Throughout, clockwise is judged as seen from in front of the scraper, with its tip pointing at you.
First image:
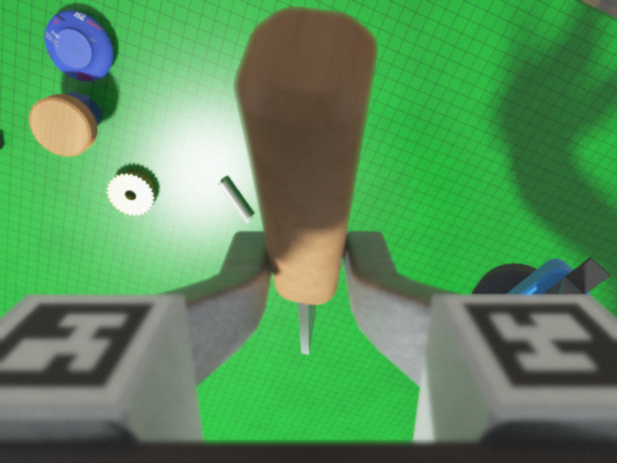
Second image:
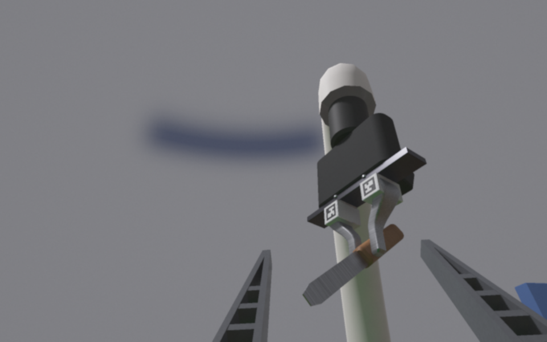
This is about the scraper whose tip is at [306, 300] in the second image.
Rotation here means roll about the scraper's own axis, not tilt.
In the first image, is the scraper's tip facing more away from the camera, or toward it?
away

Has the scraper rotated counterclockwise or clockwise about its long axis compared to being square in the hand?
counterclockwise
